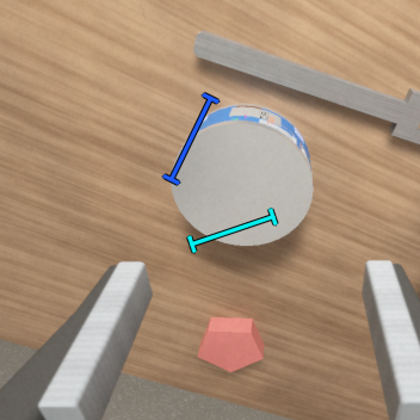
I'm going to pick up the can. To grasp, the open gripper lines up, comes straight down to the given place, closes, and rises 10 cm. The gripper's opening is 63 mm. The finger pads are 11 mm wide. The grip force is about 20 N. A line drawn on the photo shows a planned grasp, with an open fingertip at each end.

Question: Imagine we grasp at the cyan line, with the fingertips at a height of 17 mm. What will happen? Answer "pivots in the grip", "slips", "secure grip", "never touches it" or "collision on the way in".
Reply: collision on the way in
